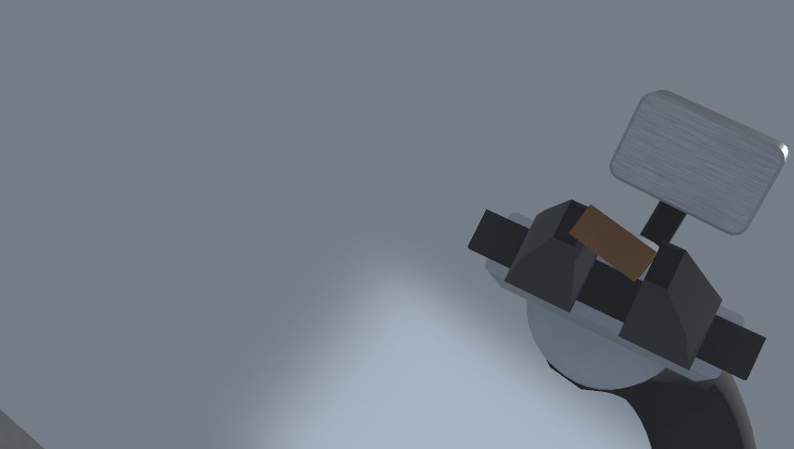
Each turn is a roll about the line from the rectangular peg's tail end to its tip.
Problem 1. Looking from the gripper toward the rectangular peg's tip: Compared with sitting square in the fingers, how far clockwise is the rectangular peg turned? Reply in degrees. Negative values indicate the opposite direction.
-12

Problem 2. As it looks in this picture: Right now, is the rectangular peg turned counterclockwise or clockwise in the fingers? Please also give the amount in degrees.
Clockwise, 12°

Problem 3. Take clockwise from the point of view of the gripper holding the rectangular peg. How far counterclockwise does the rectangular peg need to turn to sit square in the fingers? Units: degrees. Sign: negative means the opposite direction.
-12
